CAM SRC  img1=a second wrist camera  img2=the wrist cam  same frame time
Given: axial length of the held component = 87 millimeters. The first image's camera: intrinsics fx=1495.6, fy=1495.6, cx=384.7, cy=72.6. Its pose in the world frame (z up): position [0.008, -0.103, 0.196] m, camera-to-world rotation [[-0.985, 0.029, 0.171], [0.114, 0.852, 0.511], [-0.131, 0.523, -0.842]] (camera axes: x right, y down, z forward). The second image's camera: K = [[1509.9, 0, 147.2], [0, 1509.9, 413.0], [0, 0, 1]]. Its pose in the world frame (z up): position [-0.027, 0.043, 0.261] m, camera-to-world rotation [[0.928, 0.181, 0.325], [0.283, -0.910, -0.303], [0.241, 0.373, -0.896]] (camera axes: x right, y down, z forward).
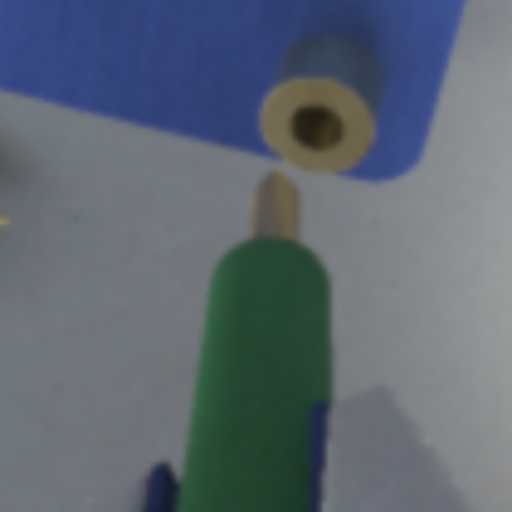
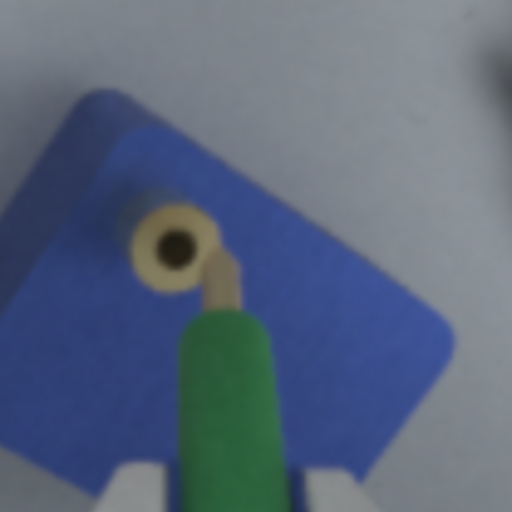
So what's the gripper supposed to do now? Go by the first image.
Tilt the held component's tail end 6° left and 16° away from the camera, pivoting on its tip. Shift the held component 3.0 mm right and 4.5 mm towards the camera. Then guide it straight in.
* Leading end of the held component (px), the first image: (277, 170)
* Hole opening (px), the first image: (316, 127)
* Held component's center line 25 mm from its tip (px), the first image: (272, 258)
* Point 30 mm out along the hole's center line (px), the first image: (269, 282)
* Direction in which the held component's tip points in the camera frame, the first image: [-0.05, -0.31, 0.95]
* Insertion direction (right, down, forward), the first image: [0.13, -0.52, 0.84]
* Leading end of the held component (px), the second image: (217, 246)
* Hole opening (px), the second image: (176, 249)
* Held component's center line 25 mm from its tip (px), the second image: (222, 322)
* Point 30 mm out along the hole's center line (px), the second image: (233, 310)
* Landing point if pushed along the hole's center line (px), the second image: (209, 237)
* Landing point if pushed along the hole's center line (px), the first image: (285, 148)
